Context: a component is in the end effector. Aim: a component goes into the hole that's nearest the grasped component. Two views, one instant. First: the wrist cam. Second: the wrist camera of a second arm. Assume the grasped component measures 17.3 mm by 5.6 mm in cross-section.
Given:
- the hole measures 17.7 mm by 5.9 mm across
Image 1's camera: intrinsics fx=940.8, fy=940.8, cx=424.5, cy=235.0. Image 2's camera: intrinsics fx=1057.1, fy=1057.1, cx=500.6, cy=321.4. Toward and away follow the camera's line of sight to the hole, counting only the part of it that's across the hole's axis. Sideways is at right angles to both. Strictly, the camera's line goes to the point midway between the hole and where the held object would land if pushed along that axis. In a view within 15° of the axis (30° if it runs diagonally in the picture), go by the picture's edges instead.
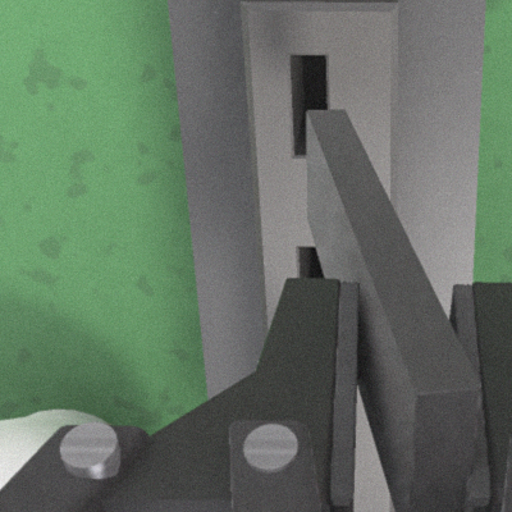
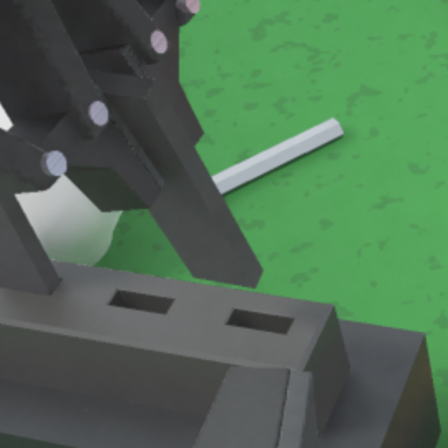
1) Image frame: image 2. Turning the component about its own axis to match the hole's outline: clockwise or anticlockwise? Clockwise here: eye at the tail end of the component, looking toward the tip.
anticlockwise
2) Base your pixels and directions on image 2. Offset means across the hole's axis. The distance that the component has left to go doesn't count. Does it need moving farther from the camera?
Yes.
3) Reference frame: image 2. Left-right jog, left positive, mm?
-4 mm
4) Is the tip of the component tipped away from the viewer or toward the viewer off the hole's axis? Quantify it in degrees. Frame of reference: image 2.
8° away
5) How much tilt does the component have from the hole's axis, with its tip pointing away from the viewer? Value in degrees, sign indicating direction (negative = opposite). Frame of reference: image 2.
+8
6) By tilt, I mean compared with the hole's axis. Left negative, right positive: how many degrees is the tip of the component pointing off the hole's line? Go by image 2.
7°
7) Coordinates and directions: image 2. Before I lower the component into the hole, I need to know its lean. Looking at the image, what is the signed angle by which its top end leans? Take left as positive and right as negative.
7°
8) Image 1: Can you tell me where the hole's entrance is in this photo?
[309, 107]
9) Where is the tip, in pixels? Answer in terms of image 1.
[325, 164]
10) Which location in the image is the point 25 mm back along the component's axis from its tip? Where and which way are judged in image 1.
[354, 240]
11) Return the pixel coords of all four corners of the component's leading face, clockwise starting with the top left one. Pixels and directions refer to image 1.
[306, 109], [344, 108], [343, 215], [306, 217]
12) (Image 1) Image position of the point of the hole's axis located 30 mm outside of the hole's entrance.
[296, 176]
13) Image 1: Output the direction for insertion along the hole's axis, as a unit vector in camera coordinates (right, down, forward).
[-0.05, -0.44, 0.89]
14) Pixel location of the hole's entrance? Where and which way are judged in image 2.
[259, 320]
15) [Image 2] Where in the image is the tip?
[228, 274]
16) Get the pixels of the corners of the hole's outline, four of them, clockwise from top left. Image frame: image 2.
[234, 307], [294, 317], [286, 333], [225, 323]
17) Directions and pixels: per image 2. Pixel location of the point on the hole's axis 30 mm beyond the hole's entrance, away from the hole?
[232, 240]
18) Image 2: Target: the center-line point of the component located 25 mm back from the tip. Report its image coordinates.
[192, 215]
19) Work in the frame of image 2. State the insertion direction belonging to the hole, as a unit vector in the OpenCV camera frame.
[0.05, 0.66, 0.75]
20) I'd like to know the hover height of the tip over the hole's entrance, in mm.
21
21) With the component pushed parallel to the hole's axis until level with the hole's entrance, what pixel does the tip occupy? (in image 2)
[248, 329]
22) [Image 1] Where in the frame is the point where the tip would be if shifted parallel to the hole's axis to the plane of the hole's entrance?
[331, 117]
